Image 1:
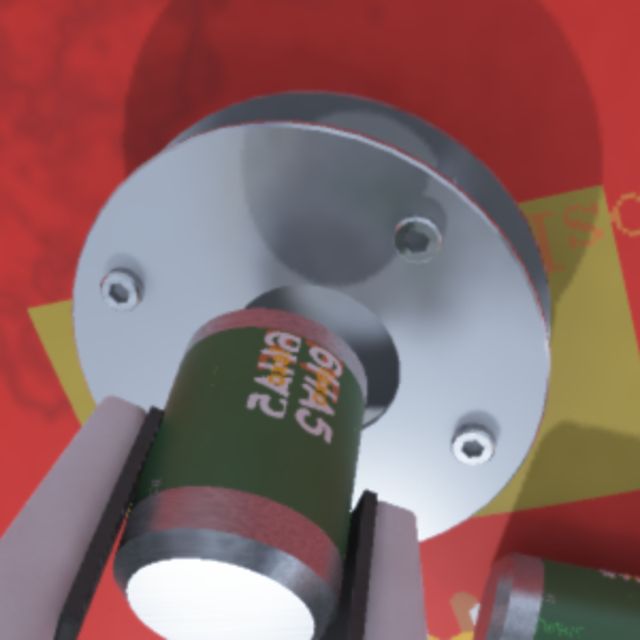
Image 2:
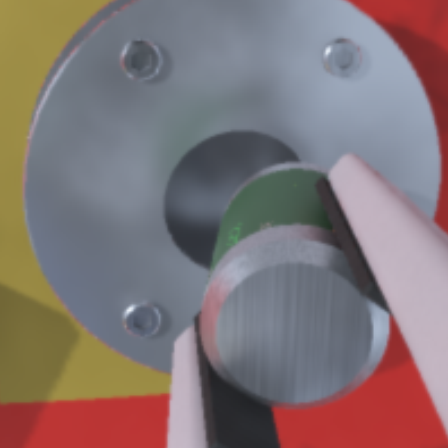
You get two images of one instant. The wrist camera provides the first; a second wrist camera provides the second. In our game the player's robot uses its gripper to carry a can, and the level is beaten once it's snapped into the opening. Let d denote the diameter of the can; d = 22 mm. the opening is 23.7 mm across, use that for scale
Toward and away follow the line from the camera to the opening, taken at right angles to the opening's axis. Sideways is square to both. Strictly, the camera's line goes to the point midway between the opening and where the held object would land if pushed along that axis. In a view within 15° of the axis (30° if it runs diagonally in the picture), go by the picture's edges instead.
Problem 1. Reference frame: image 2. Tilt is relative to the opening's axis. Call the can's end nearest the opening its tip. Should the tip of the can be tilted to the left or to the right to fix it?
The tip should be tilted to the left.
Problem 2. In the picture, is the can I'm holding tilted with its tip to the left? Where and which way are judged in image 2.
No
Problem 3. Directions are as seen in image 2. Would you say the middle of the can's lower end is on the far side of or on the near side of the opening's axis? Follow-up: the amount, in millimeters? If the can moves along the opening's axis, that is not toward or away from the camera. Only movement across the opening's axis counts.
Far side, 3.7 mm
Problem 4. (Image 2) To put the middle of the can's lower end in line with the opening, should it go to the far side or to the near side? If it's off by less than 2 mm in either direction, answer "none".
Near side
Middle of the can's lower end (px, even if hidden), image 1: (276, 368)
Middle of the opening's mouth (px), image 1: (312, 364)
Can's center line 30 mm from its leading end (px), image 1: (227, 577)
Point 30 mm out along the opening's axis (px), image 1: (249, 504)
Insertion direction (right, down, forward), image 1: [0.10, -0.35, 0.93]
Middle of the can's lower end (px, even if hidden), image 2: (296, 230)
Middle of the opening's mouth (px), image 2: (239, 204)
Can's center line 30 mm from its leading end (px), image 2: (294, 319)
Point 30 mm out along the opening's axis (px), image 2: (278, 276)
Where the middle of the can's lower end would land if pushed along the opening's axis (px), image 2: (279, 205)
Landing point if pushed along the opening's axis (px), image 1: (301, 321)
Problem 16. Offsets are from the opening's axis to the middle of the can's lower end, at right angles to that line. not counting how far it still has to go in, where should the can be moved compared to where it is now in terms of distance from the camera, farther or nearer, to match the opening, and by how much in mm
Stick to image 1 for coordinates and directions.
farther, 5.3 mm
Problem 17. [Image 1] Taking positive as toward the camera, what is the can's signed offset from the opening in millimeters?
+5.3 mm
